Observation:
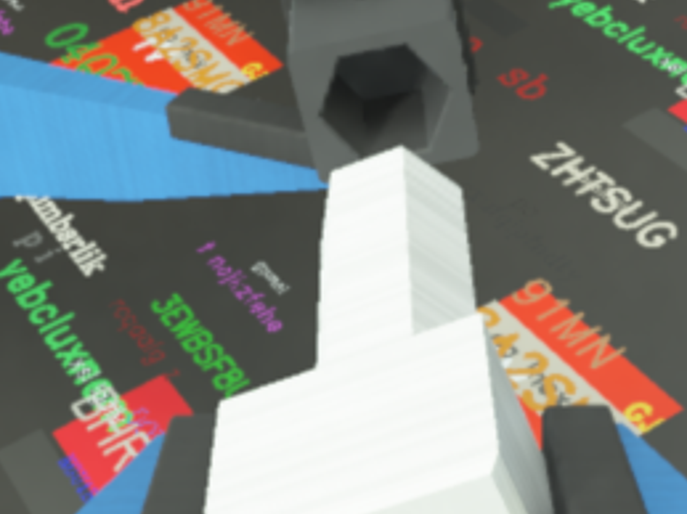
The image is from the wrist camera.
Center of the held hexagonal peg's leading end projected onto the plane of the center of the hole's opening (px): x=385, y=104
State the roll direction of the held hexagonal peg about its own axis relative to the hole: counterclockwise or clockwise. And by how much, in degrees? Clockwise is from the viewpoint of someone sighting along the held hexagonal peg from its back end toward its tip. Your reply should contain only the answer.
10° counterclockwise
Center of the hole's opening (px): x=385, y=104
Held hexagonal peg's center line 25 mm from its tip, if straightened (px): x=398, y=331
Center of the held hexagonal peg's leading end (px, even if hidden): x=391, y=209
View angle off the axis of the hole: 24°
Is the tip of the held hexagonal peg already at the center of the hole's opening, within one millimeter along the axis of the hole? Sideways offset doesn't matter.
No
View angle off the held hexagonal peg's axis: 28°
